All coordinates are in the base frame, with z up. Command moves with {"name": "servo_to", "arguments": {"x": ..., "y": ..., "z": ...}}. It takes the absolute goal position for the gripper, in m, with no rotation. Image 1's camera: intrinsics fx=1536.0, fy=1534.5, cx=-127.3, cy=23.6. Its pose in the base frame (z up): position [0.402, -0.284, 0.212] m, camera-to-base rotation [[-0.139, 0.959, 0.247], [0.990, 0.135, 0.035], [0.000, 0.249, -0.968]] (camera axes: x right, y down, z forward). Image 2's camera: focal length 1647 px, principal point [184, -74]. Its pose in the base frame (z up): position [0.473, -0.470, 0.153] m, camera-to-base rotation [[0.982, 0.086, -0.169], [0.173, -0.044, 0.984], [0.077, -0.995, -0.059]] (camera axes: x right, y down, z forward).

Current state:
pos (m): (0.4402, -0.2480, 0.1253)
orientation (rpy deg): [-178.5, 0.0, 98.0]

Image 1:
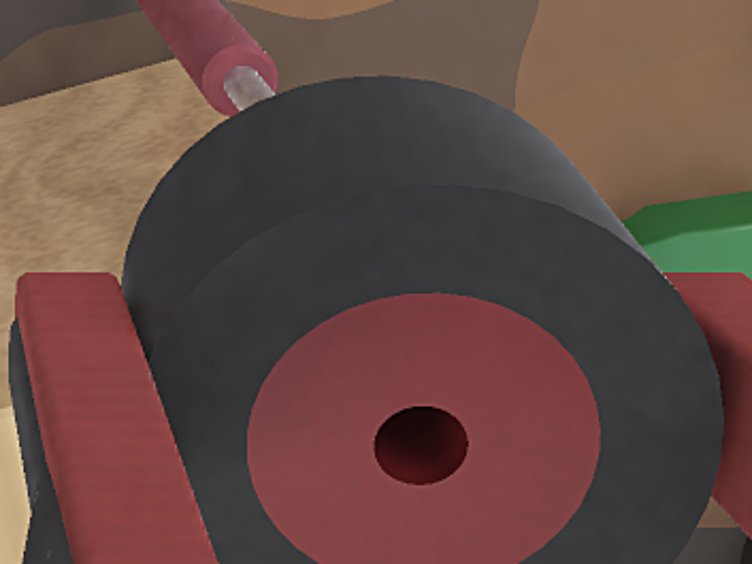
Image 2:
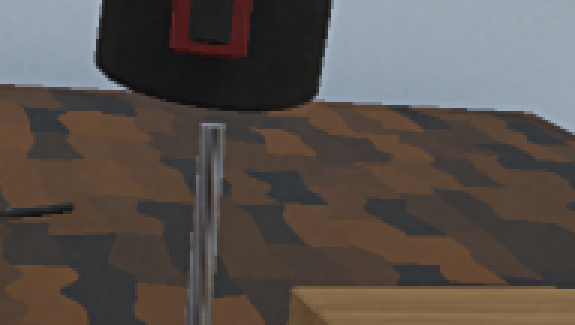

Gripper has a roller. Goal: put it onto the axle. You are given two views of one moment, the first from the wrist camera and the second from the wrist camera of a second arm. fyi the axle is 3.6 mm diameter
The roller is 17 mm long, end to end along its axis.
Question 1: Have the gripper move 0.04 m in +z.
{"name": "servo_to", "arguments": {"x": 0.4402, "y": -0.2480, "z": 0.1653}}
